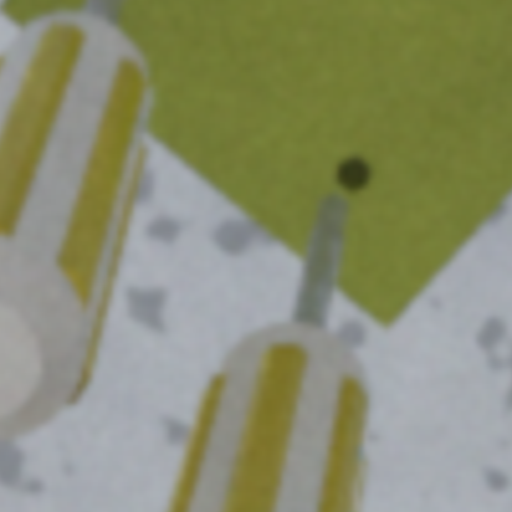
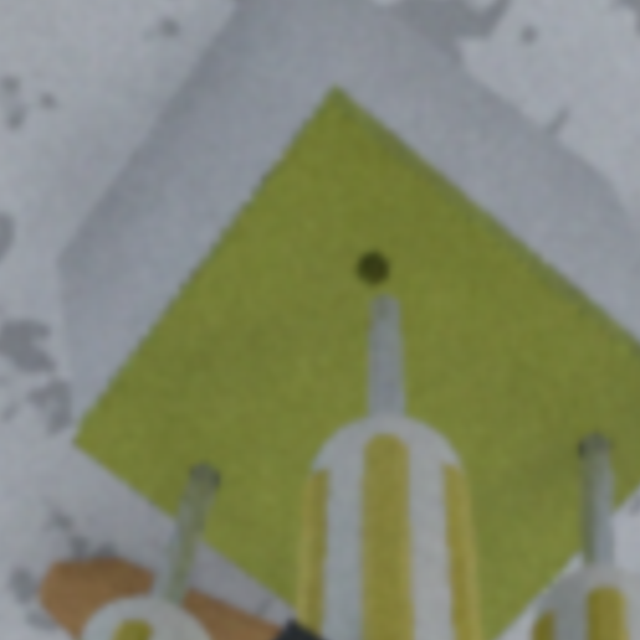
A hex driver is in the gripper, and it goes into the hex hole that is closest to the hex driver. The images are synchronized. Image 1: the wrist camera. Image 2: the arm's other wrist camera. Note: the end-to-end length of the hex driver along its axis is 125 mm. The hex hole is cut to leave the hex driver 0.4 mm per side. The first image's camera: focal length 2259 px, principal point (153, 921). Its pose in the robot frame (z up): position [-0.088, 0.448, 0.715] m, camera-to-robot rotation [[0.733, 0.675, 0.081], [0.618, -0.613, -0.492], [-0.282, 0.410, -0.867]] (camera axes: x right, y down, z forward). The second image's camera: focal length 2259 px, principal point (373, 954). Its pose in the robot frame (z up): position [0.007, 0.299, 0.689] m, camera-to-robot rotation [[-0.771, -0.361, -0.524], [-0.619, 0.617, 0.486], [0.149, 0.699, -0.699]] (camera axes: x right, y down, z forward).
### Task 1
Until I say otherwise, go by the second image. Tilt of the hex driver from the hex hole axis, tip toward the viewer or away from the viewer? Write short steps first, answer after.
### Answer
If it were straight, the hex driver would be seen about 20° from end-on
It's seen about 18° from end-on
Its tail end leans 20 - 18 = 2° toward the viewer, so its tip points away from the viewer
Final answer: Away

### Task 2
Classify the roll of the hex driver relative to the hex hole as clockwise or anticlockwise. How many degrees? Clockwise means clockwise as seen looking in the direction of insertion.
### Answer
Unclear from this view: somewhere between 31° clockwise and 7° anticlockwise. A closer look or another angle would help.

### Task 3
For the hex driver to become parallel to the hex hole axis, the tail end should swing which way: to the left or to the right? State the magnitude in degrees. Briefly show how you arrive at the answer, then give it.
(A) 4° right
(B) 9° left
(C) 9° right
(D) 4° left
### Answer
Tip at (384, 308)
50 mm back along its center line: (386, 470)
If it were straight, that would be at (353, 478)
The difference has a component of 30.8 px to the right
At about 9.83 px/mm, that's 30.8 / 9.83 = 3.1 mm
Its tail end leans asin(3.1 / 50) = 4° that way, so its tip points to the left
Final answer: D

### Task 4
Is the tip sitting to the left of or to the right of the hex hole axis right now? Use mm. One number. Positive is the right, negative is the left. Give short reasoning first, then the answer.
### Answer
Tip at (384, 308), hex hole at (373, 268)
Gap along the axis ≈ 13.6 mm
Pushed straight in, it lands at (391, 271)
Its miss has a component of 18.8 px to the right
Scale that way ≈ 8.02 px/mm
Offset = 18.8 / 8.02 = 2.3 mm
Final answer: +2.3
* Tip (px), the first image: (334, 207)
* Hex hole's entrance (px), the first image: (353, 174)
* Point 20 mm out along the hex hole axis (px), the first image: (354, 228)
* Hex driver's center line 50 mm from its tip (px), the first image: (296, 377)
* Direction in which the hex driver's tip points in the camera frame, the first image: [0.14, -0.59, 0.80]
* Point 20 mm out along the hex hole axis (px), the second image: (361, 324)
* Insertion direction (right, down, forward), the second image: [0.07, -0.57, 0.82]
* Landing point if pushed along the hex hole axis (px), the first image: (334, 171)

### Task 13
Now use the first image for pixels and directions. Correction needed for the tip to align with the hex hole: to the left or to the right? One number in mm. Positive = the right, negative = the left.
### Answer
+2.3

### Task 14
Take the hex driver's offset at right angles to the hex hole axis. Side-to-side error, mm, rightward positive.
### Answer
-2.3 mm
